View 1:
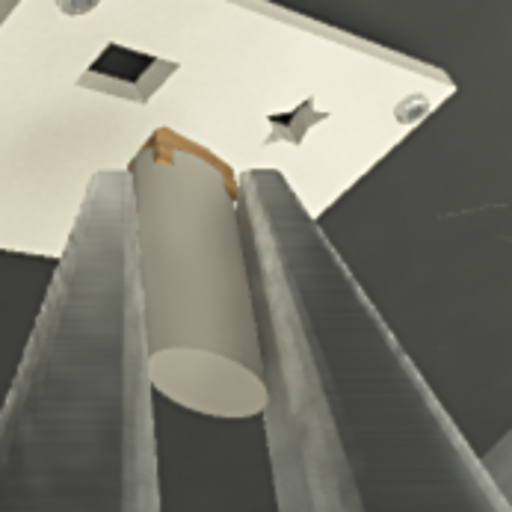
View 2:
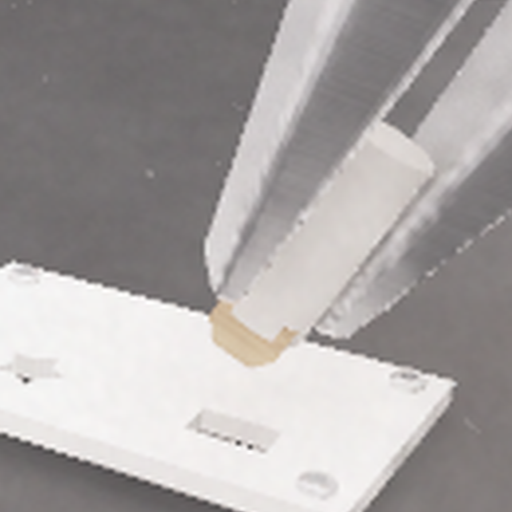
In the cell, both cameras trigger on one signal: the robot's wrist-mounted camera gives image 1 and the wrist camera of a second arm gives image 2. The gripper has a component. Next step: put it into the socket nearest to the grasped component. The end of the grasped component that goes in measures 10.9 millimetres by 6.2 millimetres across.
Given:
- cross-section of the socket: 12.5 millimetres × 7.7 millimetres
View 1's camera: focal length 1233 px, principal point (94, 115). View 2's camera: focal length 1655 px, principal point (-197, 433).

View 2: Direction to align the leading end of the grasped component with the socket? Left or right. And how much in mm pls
2 mm right
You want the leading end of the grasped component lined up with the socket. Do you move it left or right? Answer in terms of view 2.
Right
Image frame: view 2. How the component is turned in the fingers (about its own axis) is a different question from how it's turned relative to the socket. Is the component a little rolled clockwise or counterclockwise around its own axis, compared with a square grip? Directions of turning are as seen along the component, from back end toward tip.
Clockwise
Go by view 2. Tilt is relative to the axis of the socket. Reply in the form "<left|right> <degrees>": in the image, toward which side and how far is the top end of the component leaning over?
right 23
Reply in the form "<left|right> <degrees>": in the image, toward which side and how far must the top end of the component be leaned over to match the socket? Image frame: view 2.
left 23
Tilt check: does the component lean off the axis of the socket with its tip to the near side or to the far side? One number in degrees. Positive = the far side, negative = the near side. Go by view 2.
11
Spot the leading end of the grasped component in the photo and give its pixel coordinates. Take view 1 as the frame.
(177, 147)
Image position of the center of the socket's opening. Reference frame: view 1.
(127, 74)
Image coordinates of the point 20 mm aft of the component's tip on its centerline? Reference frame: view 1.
(191, 256)
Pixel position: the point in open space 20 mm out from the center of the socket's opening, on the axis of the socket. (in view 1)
(188, 197)
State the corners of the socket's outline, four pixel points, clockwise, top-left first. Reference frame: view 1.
(110, 42), (181, 64), (144, 104), (73, 84)
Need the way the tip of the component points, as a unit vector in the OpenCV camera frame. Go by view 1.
[-0.02, -0.56, 0.83]
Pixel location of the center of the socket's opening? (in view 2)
(233, 429)
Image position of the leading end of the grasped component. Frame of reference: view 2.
(234, 350)
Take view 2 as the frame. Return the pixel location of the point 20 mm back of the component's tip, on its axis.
(311, 246)
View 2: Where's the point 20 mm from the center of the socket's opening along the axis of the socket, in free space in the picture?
(253, 303)
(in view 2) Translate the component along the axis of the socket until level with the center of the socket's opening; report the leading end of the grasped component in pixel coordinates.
(222, 429)
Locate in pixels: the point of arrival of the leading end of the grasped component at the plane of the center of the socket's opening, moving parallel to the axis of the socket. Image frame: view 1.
(139, 71)
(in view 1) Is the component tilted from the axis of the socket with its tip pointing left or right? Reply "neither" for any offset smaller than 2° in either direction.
Right
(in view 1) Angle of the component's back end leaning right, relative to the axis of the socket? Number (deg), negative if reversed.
-11
